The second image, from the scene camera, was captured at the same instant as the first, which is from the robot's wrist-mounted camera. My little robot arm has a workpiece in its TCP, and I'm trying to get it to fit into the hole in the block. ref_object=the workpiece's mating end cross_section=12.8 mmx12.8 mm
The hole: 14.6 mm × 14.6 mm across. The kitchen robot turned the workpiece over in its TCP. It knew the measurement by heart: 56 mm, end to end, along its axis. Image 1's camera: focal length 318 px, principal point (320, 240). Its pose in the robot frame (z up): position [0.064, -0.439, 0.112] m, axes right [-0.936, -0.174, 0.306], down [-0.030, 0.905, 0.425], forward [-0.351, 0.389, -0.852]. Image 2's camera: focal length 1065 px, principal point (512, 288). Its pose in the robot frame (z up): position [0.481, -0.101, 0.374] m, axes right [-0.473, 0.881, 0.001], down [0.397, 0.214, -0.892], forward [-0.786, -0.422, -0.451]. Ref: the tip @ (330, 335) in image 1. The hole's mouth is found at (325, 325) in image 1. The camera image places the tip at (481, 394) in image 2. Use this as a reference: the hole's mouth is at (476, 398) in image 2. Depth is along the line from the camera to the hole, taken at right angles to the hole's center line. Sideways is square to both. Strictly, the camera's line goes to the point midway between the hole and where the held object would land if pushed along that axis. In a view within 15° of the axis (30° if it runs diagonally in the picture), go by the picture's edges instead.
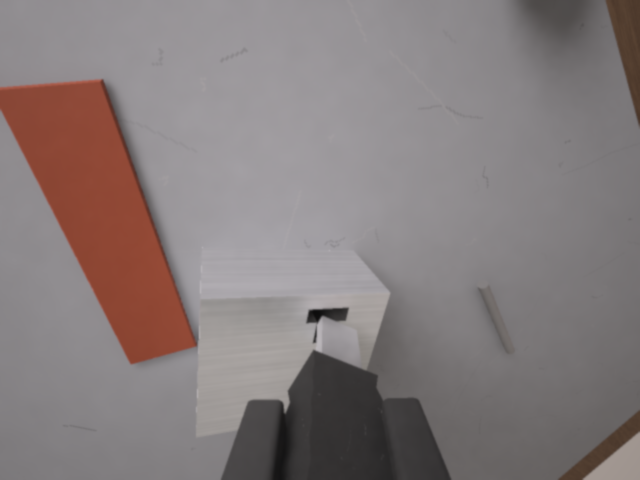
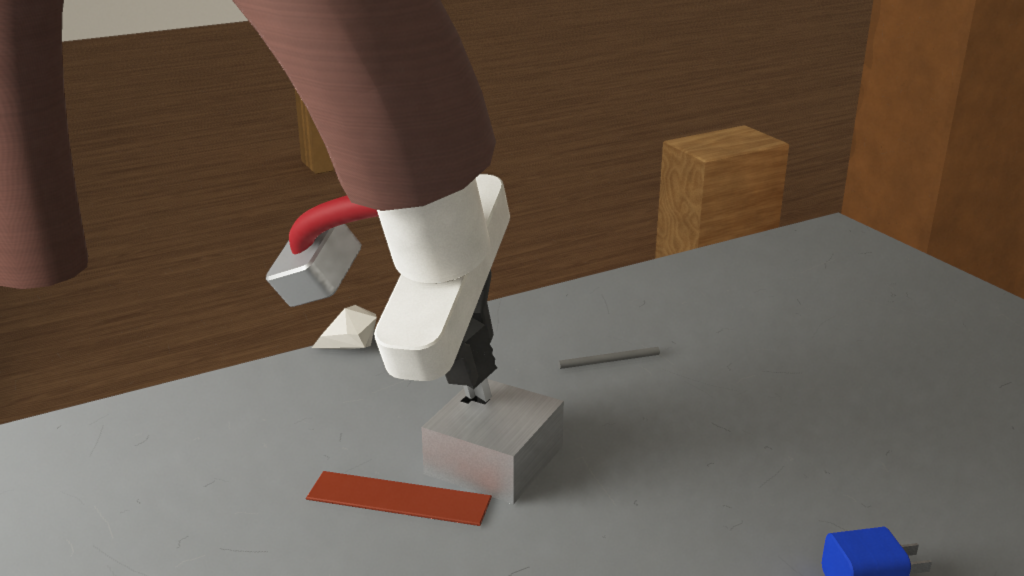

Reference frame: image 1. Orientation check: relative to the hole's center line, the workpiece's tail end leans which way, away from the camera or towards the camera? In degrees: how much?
10 degrees towards
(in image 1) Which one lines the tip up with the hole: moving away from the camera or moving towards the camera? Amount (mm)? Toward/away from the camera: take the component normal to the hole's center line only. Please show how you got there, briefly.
Image 1: tip at (330, 335), hole at (325, 325)
Image 2: tip at (481, 394), hole at (476, 398)
Let g be the gap along the axis, d the offset away from image 1's camera, and s the offset to the right in image 1
s ≈ 0.1 mm
In image 1 it looks 3.7 mm out along the axis: 0.71 g + 0.71 d = 3.7
In image 2 it looks 2.7 mm across the axis (right is positive): 1.0 d - 0.01 s = 2.7
Solving: g = 2.5 mm, d = 2.7 mm
Answer: 2.7 mm towards
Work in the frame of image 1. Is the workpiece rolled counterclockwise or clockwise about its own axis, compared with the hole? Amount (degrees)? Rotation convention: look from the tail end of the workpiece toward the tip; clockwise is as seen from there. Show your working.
Across its tip, its midline runs from (314, 329) to (346, 342)
Matched to the hole, that would run from (313, 333) to (348, 338)
So it's rolled about 16° clockwise
Answer: 16 degrees clockwise
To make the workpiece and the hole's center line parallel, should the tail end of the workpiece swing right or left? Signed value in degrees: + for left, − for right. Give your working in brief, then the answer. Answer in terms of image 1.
Tip at (330, 335)
30 mm back along its center line: (332, 414)
If it were straight, that would be at (369, 414)
The difference has a component of 32.9 px left
At about 3.94 px/mm, that's 32.9 / 3.94 = 8.4 mm
Its tail end leans asin(8.4 / 30) = 16° that way, so its tip points right
Answer: -16
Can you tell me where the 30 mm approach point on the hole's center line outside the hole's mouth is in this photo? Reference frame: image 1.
(362, 400)
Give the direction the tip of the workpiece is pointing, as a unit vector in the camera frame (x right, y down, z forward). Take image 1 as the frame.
[0.01, -0.39, 0.92]
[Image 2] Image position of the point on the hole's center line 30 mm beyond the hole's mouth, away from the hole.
(476, 354)
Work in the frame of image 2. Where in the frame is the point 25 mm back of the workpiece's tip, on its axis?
(473, 366)
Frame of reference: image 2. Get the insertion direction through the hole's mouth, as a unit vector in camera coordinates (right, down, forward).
[0.00, 0.89, 0.45]
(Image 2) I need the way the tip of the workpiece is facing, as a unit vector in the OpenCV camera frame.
[0.16, 0.72, 0.68]
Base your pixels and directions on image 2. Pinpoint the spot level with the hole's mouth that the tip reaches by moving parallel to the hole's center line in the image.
(481, 398)
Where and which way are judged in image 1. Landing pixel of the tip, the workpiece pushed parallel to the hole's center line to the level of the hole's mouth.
(328, 330)
